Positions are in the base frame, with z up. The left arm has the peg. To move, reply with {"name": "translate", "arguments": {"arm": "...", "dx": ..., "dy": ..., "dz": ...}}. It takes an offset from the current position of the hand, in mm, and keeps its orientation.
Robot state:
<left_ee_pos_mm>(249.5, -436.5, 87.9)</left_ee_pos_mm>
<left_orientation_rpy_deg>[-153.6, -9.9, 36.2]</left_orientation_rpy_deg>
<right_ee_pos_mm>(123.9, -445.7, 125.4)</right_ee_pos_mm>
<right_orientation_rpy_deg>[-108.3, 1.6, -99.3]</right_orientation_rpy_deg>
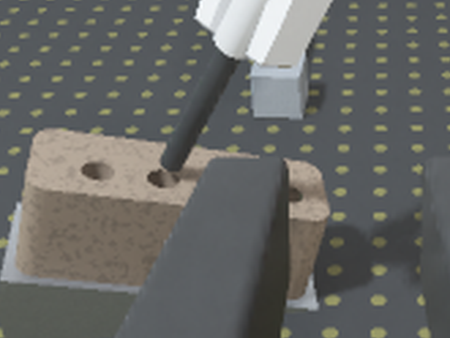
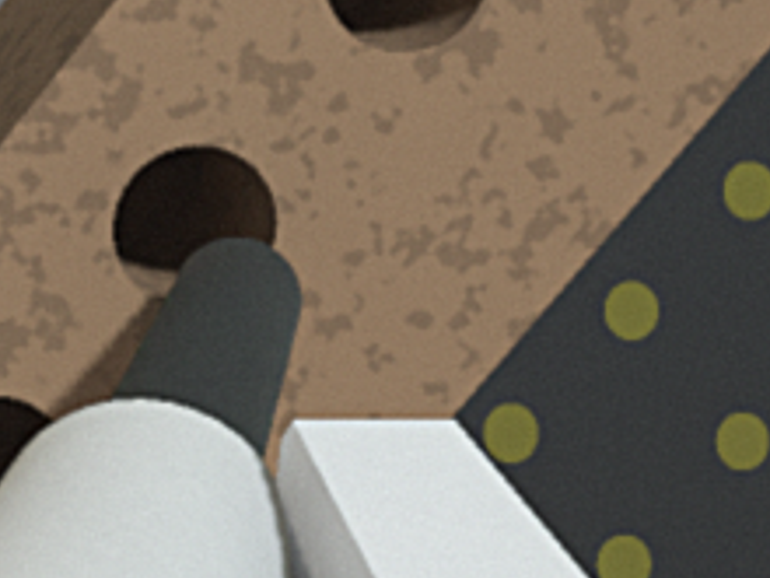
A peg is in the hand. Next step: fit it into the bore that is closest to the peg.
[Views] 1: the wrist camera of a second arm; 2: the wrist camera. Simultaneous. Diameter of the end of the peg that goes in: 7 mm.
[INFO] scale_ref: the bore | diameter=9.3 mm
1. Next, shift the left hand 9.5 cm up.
{"name": "translate", "arguments": {"arm": "left", "dx": 0.0, "dy": 0.0, "dz": 95.0}}
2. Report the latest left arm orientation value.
[-153.6, -9.9, 36.2]
